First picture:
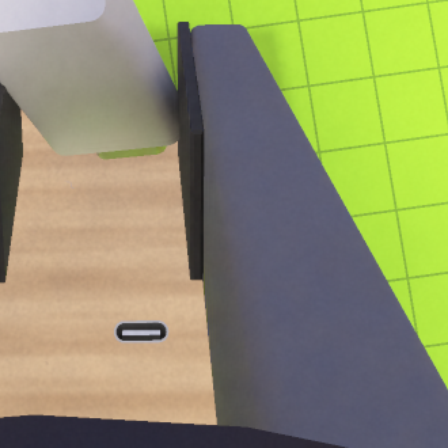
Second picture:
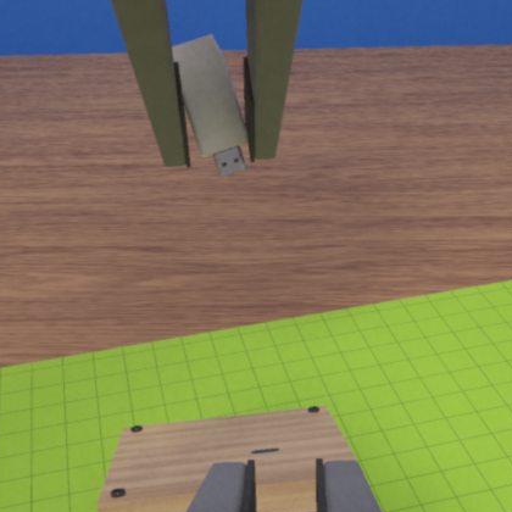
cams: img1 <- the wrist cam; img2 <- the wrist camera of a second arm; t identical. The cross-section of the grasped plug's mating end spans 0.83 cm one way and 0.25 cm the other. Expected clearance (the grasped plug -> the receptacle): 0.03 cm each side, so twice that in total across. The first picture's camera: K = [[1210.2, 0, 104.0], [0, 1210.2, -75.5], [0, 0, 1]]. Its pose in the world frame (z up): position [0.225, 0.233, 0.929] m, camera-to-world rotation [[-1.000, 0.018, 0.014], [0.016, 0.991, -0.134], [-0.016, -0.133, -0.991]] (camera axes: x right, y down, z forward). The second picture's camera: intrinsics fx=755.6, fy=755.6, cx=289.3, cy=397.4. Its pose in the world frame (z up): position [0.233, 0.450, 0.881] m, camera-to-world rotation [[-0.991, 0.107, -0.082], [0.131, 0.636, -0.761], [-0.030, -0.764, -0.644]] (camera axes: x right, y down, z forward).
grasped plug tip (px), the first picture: (131, 147)
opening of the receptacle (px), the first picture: (141, 331)
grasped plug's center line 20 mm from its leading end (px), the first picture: (87, 76)
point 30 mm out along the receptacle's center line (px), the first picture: (142, 282)
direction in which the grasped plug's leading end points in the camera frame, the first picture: [0.24, 0.51, 0.83]
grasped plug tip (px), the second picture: (233, 174)
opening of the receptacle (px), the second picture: (265, 451)
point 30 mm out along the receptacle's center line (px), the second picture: (256, 360)
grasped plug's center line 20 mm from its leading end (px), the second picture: (211, 103)
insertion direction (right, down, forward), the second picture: [0.08, 0.96, 0.27]
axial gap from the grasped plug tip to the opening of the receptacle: 0.0858 m
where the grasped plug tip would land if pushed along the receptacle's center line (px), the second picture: (261, 451)
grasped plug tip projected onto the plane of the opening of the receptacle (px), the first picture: (133, 333)
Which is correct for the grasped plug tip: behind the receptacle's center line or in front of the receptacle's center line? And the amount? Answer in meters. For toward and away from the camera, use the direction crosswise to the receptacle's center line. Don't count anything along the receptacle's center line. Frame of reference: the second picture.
0.0004 m in front
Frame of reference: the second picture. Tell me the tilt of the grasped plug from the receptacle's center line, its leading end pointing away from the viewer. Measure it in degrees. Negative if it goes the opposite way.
1
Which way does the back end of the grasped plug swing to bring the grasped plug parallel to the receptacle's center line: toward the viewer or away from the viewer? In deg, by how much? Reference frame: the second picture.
1 degree away
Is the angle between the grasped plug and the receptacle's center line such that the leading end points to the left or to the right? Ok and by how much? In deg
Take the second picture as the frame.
13 degrees right
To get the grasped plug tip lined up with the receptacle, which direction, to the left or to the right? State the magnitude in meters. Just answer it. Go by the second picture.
0.0014 m right
